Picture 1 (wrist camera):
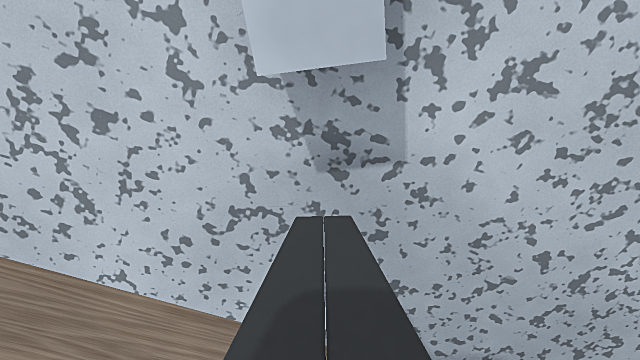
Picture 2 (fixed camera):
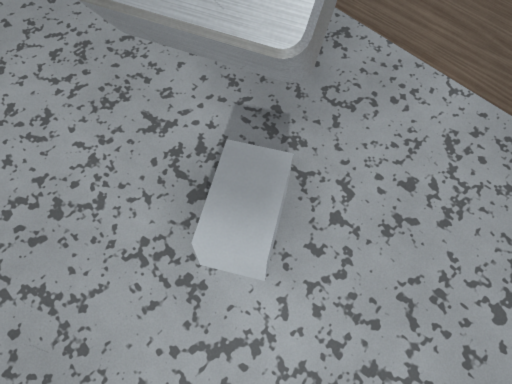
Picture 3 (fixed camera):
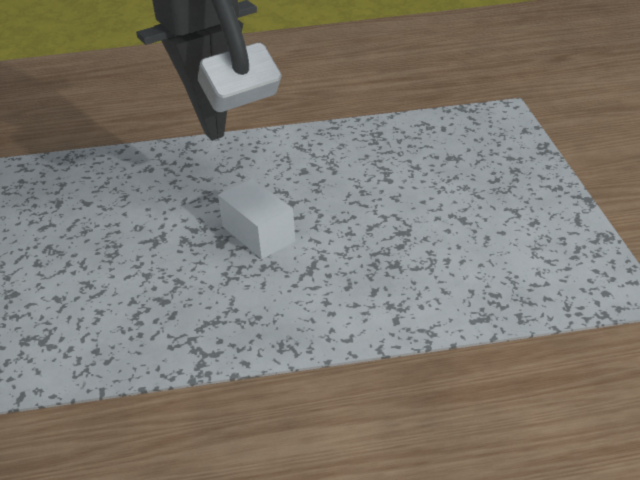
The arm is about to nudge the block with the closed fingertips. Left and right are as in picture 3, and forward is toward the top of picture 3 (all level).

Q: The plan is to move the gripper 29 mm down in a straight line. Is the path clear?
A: Yes
